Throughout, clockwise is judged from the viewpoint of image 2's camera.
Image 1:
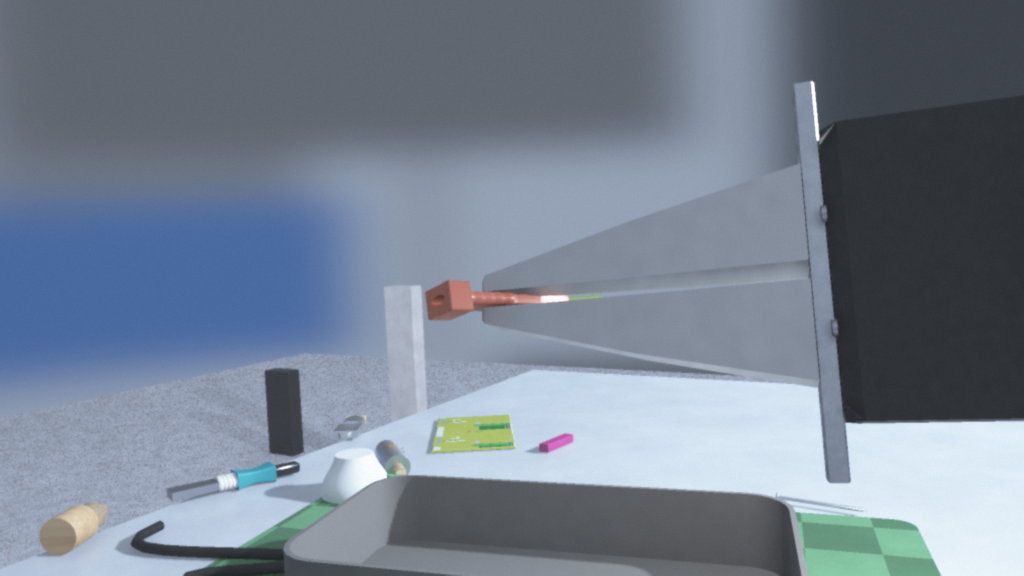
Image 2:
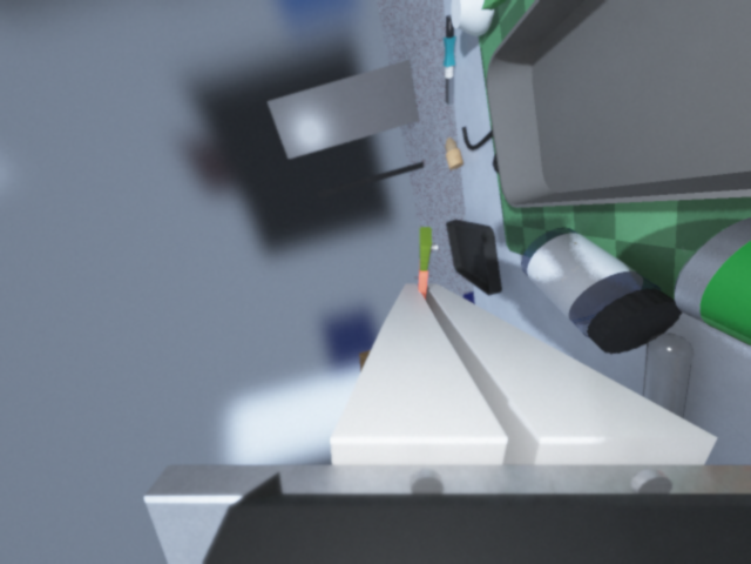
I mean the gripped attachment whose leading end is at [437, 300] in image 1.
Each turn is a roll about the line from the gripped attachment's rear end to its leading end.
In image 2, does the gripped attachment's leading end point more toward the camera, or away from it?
Away
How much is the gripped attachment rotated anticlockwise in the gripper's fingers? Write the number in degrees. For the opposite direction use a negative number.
-6
